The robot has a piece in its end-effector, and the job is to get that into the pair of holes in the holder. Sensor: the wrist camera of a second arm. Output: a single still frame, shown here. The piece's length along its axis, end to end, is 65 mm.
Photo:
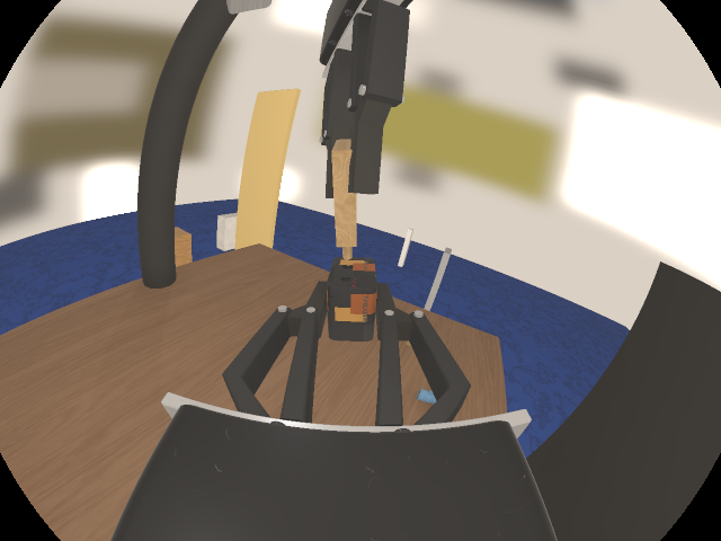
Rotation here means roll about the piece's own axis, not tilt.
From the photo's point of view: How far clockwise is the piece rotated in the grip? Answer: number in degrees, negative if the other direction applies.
+21
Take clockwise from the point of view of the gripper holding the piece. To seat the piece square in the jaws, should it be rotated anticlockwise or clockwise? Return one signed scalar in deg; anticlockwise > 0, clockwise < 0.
+21
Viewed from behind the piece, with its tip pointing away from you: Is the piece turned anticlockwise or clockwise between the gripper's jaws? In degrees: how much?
21° clockwise
